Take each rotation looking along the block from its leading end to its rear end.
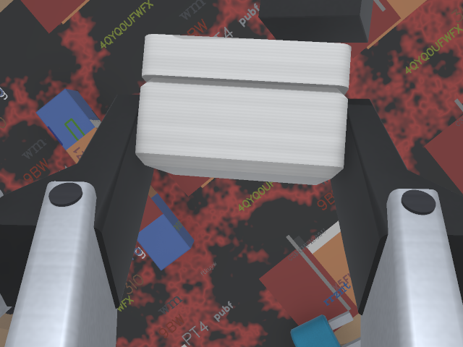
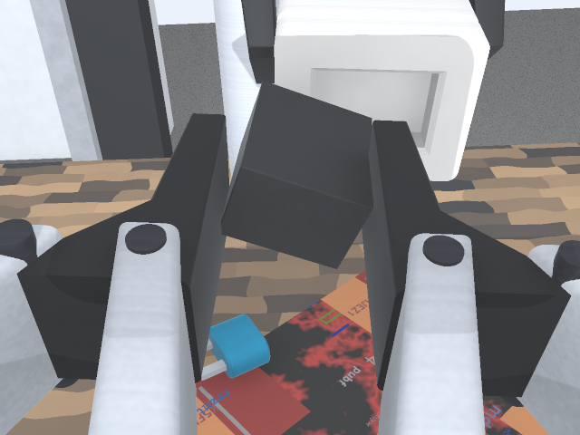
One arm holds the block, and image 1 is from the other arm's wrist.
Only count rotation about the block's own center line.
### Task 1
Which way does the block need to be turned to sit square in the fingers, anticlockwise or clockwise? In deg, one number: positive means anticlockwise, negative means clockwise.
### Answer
-17
